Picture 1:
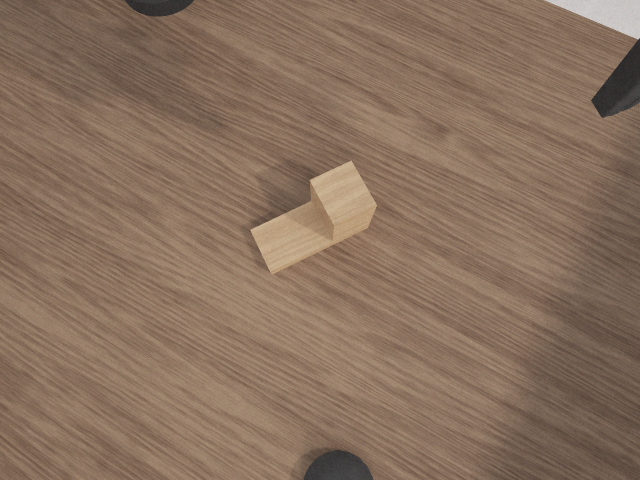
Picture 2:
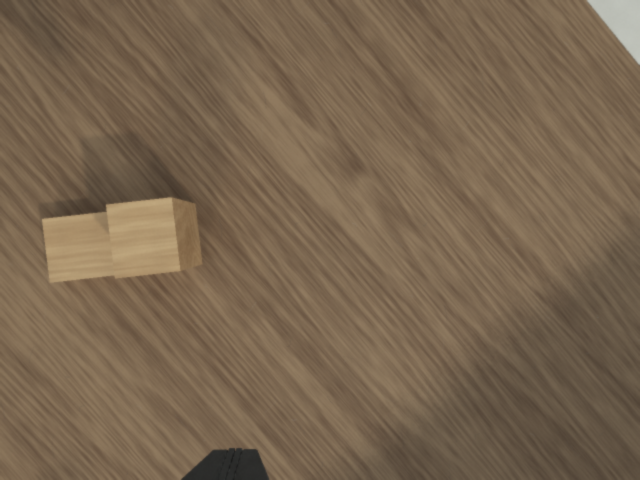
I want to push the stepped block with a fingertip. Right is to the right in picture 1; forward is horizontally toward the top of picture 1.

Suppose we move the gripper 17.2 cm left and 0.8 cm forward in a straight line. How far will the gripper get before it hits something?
All the way
